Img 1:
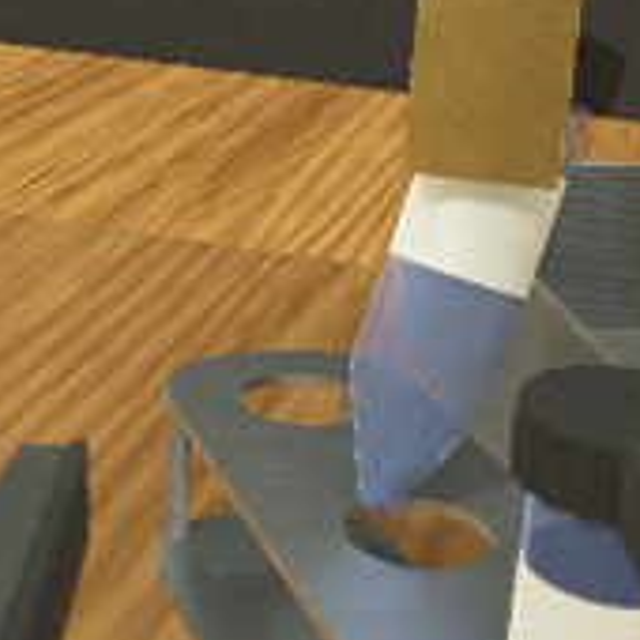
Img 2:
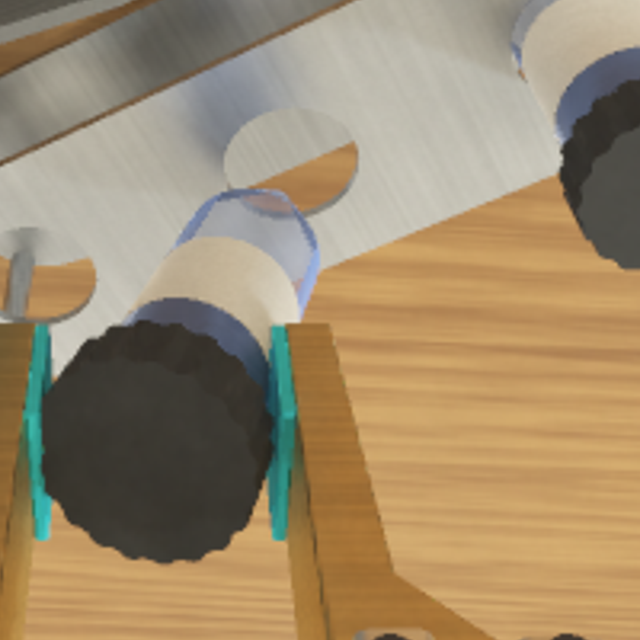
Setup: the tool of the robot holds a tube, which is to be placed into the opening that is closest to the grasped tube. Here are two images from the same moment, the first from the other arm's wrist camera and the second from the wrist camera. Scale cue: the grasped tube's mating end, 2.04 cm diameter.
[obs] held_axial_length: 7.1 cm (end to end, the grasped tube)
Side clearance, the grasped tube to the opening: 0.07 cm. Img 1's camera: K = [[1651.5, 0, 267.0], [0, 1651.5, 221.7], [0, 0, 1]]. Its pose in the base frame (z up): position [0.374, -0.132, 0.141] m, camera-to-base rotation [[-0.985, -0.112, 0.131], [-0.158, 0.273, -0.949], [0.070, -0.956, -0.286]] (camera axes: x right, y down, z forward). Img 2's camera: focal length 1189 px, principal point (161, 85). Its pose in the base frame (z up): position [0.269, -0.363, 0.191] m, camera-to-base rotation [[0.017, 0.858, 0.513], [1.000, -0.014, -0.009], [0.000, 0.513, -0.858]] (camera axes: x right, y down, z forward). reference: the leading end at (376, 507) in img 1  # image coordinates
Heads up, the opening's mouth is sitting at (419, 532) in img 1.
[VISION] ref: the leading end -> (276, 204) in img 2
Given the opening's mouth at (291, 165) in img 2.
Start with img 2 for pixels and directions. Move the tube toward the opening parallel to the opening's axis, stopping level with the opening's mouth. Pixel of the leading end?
(275, 198)
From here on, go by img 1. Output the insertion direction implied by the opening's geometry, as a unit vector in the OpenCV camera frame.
[-0.07, 0.96, 0.29]
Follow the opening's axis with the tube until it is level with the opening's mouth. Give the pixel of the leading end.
(375, 519)
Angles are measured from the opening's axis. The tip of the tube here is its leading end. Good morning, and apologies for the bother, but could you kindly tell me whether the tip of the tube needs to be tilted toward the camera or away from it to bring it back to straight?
Away
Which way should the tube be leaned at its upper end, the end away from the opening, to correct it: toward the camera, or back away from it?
Toward the camera
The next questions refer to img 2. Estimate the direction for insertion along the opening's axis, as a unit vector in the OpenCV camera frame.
[0.00, -0.51, 0.86]
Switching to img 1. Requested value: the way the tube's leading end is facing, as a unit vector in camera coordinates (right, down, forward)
[-0.32, 0.95, 0.03]
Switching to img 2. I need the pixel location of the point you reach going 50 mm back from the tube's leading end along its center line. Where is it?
(195, 361)
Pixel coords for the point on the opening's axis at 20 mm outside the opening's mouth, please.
(304, 243)
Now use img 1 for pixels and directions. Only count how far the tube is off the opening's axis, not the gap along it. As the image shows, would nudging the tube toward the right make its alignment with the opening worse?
No
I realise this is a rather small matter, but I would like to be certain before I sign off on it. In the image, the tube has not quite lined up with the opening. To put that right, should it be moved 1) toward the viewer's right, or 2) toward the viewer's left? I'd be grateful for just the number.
1
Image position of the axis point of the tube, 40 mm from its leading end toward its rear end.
(467, 243)
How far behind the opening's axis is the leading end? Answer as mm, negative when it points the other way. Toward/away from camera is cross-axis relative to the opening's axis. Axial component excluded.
2.6
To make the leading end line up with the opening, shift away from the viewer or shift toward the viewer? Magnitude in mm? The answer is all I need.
Toward, 2.6 mm
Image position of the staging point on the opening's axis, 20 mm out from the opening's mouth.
(433, 401)
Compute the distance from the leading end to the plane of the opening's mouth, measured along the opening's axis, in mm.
1.7 mm
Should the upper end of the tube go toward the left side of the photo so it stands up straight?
Yes
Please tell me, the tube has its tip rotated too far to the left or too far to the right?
Too far to the left.
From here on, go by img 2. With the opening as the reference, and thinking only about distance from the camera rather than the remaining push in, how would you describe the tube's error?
Further from the camera than the target
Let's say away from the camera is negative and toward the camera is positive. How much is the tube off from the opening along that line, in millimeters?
-6.0 mm
